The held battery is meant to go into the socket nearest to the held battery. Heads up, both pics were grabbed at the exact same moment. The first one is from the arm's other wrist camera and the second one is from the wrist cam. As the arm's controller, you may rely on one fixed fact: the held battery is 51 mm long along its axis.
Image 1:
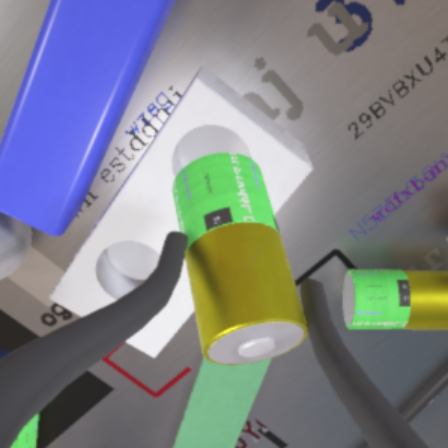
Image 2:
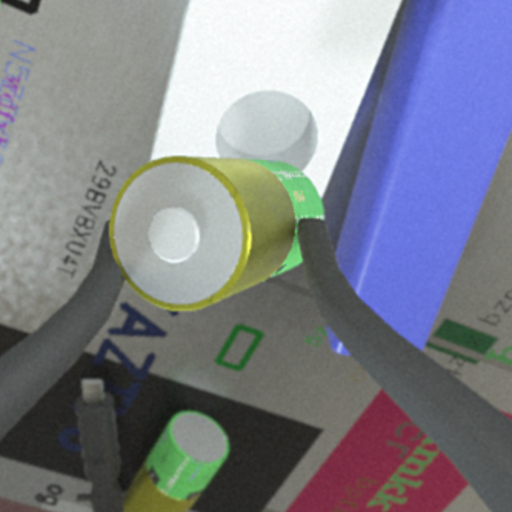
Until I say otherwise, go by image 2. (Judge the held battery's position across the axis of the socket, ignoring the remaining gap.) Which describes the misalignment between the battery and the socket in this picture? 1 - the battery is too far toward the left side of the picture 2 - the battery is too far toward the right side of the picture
1
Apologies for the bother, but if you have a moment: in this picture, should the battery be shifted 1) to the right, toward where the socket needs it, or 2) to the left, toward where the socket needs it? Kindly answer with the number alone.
1
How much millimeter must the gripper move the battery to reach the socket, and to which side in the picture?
2 mm to the right
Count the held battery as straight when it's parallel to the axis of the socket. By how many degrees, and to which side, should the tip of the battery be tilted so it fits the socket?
18° to the left
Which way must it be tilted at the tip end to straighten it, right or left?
left
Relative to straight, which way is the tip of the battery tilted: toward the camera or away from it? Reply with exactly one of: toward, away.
away
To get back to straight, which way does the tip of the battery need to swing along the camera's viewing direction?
Toward the camera
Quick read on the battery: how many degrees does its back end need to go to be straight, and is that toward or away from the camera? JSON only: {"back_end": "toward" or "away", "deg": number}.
{"back_end": "away", "deg": 29}
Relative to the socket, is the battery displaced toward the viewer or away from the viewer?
Away from the viewer
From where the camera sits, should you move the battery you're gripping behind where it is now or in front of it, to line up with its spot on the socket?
In front
